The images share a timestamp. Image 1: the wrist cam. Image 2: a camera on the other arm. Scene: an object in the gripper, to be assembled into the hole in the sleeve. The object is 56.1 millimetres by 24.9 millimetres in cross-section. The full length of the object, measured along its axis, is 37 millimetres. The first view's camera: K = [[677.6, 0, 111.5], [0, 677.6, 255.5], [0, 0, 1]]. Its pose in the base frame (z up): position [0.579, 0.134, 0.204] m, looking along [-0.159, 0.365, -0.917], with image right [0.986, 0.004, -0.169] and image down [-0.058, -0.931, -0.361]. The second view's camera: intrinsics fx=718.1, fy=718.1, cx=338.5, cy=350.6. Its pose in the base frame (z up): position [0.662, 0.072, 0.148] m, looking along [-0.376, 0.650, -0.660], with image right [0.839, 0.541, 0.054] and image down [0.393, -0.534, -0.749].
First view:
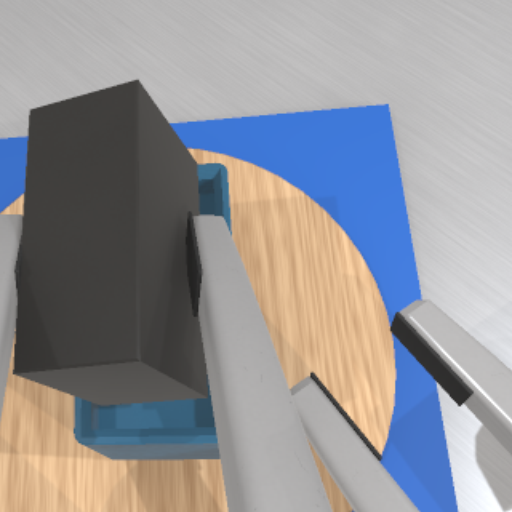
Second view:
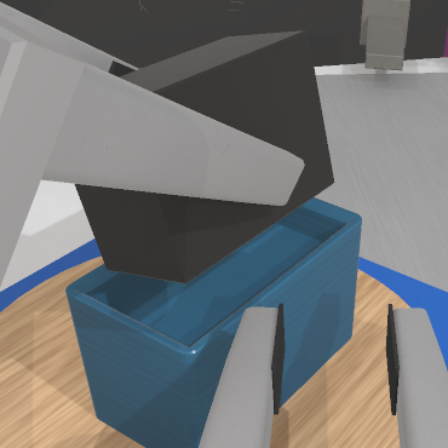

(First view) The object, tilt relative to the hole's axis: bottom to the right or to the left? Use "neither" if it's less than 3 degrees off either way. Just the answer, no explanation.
Right
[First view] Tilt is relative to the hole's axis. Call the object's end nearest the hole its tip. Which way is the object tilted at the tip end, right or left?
Right
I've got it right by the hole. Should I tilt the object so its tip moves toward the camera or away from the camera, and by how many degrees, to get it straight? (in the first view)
Tip away from the camera, 5.4°
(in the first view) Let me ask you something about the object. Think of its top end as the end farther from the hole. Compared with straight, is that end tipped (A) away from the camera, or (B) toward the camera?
A
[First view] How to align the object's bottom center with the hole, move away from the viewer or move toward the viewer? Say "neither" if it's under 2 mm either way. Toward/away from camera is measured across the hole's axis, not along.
neither
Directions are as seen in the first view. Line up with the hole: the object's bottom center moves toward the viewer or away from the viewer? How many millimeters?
Toward, 1.2 mm
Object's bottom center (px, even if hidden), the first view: (151, 280)
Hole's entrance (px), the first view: (154, 294)
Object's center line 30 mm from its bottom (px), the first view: (93, 233)
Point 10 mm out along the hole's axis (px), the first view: (149, 281)
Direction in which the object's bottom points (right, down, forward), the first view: [0.43, 0.34, 0.84]
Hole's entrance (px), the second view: (226, 249)
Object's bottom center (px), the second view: (228, 224)
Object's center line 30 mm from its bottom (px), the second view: (194, 97)
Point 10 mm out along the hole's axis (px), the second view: (224, 213)
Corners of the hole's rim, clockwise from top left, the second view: (83, 287), (254, 181), (347, 217), (188, 340)
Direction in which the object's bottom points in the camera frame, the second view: [0.17, 0.83, 0.53]
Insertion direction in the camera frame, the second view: [-0.05, 0.75, 0.66]
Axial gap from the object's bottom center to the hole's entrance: 6.4 mm
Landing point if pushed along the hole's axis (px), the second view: (230, 247)
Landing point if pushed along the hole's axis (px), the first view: (154, 289)
